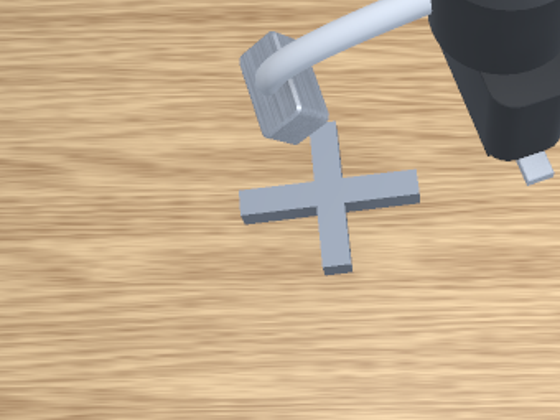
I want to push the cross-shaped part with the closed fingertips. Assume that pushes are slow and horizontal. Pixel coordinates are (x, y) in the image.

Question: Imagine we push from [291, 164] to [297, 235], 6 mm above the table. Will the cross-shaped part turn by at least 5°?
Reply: Yes
